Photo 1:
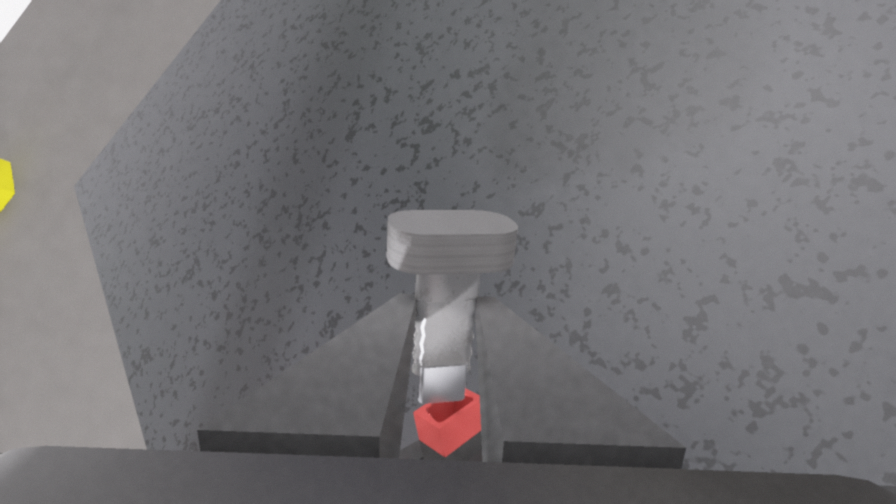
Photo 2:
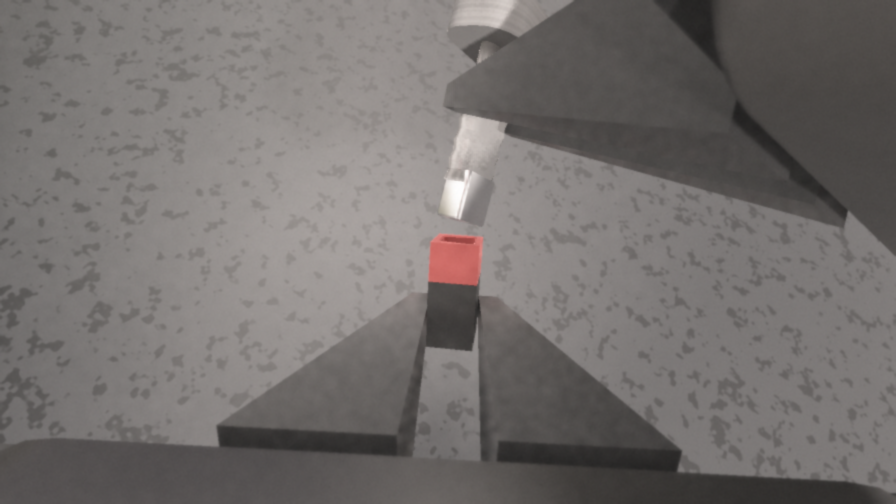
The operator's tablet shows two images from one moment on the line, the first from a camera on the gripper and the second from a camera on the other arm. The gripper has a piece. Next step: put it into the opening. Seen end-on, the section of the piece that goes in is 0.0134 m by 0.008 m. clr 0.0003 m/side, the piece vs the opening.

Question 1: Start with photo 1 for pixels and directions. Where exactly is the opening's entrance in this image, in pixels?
(448, 404)
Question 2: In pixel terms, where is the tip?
(439, 394)
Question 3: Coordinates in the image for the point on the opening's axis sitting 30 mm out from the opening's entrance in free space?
(431, 313)
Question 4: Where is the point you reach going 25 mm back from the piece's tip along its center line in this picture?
(445, 317)
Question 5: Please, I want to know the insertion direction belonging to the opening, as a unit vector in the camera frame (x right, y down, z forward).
[0.16, 0.93, 0.32]
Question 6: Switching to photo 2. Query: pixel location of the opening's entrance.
(458, 239)
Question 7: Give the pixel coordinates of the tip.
(458, 220)
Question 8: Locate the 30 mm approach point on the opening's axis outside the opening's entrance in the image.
(466, 120)
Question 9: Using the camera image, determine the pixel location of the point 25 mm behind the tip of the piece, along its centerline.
(483, 124)
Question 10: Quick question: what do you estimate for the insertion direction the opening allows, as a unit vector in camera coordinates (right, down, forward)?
[-0.06, 0.99, 0.16]
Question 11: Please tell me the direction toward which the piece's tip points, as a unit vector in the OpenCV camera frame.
[-0.25, 0.97, 0.02]
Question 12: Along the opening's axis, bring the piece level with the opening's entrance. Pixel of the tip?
(457, 240)
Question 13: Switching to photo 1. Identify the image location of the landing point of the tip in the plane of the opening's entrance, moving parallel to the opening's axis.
(442, 409)
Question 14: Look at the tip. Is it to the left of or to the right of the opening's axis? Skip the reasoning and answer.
Left
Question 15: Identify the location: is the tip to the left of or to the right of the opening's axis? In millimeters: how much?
Left, 2 mm
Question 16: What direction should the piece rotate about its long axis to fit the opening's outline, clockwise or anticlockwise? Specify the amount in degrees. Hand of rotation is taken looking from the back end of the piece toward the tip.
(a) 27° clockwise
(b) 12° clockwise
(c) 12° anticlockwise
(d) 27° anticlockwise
d
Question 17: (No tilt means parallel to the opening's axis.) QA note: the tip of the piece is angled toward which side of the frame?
Left
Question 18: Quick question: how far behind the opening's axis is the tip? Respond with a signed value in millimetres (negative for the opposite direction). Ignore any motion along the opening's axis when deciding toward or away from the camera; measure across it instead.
-1
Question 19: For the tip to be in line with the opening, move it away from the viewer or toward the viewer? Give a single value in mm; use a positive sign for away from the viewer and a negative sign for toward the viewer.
1
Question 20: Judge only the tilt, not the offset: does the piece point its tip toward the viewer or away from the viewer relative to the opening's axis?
Away
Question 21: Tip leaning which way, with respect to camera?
Away from the camera.
